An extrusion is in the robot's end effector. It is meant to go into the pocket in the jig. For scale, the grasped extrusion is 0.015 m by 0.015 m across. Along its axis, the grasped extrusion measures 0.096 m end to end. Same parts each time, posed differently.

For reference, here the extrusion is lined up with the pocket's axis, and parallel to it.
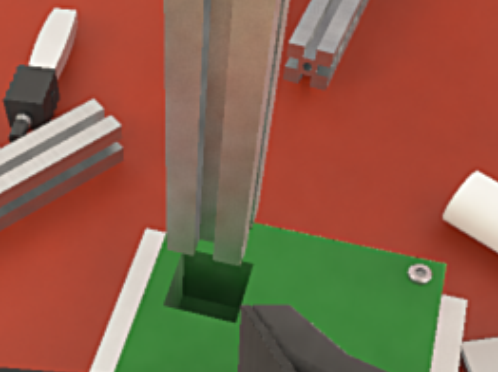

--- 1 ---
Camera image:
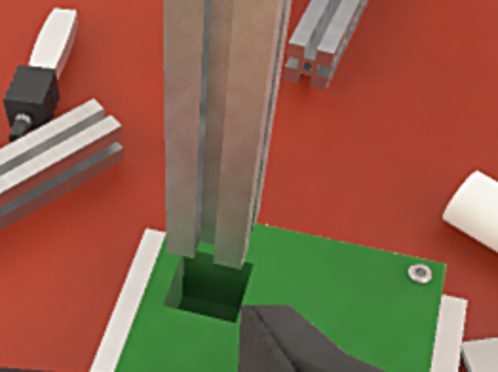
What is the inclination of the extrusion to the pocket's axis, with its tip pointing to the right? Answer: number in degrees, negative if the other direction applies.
0

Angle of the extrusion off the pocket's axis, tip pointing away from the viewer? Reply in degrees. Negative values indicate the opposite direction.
0

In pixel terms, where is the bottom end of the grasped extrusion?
[213, 231]

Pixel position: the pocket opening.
[208, 284]

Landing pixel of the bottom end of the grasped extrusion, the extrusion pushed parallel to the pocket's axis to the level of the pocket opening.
[208, 293]

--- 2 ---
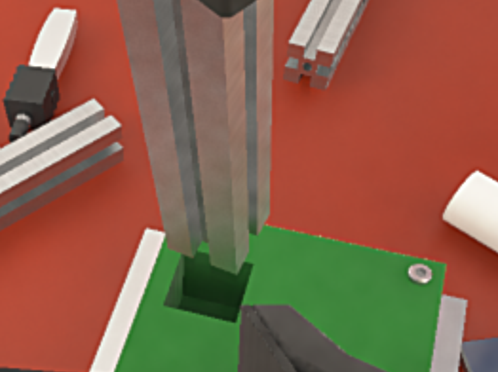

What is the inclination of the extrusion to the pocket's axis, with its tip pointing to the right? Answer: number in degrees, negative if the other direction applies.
5

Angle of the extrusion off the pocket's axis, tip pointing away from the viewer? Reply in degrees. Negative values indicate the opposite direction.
5

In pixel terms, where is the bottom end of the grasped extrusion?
[218, 231]

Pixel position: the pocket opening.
[208, 284]

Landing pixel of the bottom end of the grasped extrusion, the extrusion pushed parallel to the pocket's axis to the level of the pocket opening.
[213, 292]
